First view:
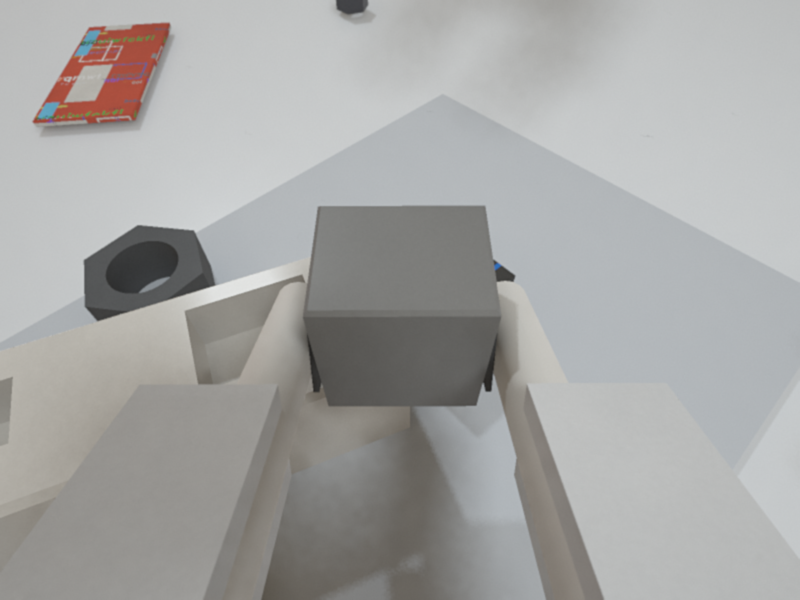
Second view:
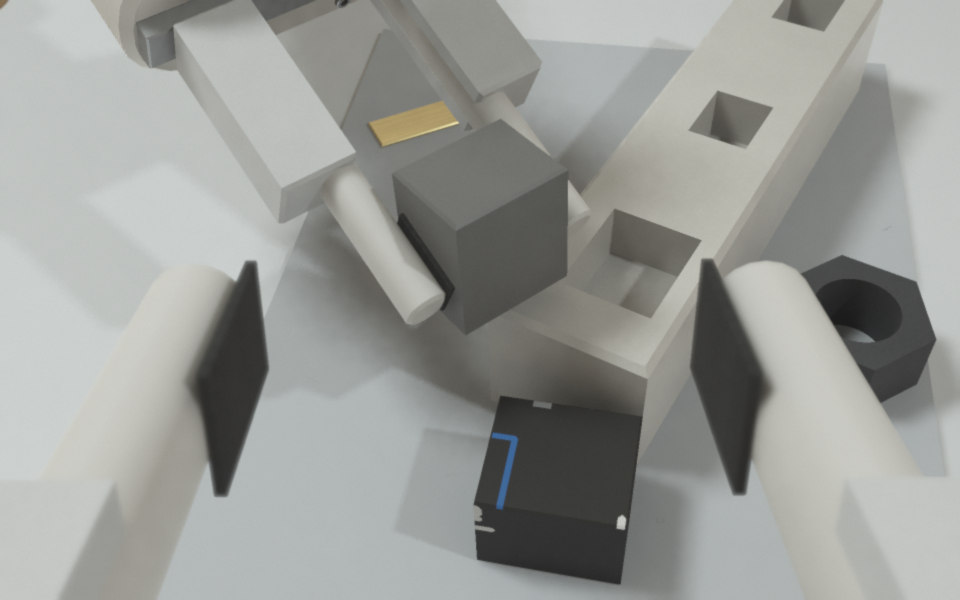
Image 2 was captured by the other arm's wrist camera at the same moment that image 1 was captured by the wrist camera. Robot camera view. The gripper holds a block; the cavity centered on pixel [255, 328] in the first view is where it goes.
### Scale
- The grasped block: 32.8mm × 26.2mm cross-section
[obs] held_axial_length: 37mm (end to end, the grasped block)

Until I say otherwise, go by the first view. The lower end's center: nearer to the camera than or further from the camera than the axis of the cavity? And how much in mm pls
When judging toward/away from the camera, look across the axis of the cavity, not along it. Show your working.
The first view: lower end at (402, 356), cavity at (255, 328)
The second view: lower end at (486, 279), cavity at (631, 260)
Let g be the gap along the axis, d the offset away from the first view's camera, and s the offset to the right in the first view
s ≈ 33.8 mm
In the first view it looks -19.7 mm out along the axis: 0.61 g + 0.78 d - 0.16 s = -19.7
In the second view it looks -8.4 mm out along the axis: 0.71 g - 0.32 d - 0.63 s = -8.4
Solving: g = 7.3 mm, d = -24.0 mm
Answer: 24.0 mm nearer

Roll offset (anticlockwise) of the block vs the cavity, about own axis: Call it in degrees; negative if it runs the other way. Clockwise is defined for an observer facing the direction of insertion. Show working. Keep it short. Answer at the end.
Across its lower end, its midline runs from (336, 356) to (467, 356)
Matched to the cavity, that would run from (340, 379) to (460, 335)
So it's rolled about 22° clockwise
Answer: -22

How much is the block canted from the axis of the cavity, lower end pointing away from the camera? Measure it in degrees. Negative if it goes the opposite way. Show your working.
If it were straight, the block would be seen about 31° from end-on
It's seen about 30° from end-on
Its tail end leans 31 - 30 = 1° nearer to the camera, so its lower end points further from the camera
Answer: 1

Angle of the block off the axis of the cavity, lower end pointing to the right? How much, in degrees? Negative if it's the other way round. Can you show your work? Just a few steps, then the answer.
Lower end at (402, 356)
30 mm back along its center line: (401, 278)
If it were straight, that would be at (400, 275)
The difference has a component of 0.5 px to the right
At about 5.16 px/mm, that's 0.5 / 5.16 = 0.1 mm
Its tail end leans asin(0.1 / 30) = 0° that way
Answer: 0

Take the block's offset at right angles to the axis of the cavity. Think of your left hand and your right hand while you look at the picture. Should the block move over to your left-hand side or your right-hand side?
It should move over to the left-hand side.

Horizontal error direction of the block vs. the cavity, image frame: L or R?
R
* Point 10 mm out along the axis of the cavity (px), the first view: (245, 306)
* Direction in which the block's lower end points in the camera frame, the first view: [0.01, 0.59, 0.81]
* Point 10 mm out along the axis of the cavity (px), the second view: (634, 234)
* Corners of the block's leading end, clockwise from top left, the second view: (411, 280), (505, 228), (562, 277), (466, 334)
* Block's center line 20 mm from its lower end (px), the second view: (482, 222)
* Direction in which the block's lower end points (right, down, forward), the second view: [0.06, 0.69, 0.73]
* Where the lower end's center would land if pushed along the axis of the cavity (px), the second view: (487, 297)
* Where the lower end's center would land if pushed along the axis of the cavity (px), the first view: (402, 371)
